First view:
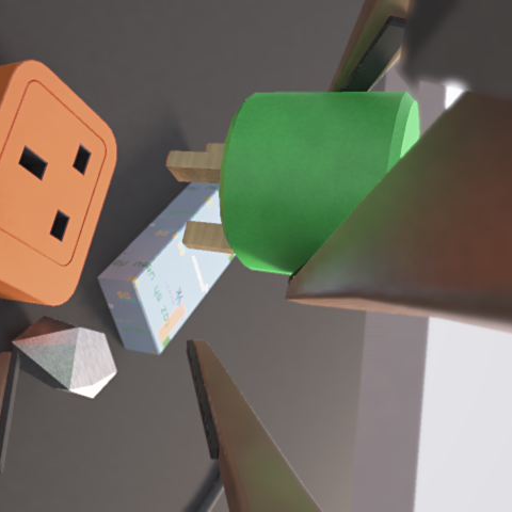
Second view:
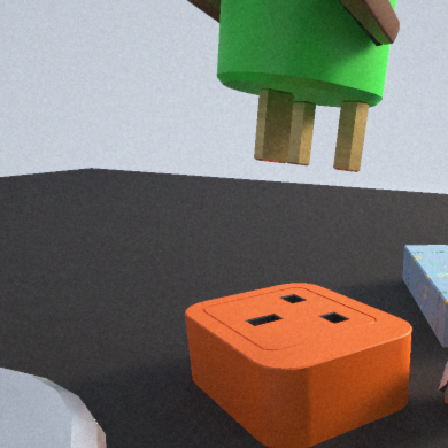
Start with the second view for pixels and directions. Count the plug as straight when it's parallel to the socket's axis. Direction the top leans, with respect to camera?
Away from the camera.
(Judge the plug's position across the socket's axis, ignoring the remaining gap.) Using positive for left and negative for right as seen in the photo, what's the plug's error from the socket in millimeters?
-4 mm
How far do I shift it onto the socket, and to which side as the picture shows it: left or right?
4 mm to the left
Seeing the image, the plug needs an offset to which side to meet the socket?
The left
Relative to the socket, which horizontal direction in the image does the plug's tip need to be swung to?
Right
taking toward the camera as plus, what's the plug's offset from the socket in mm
-2 mm
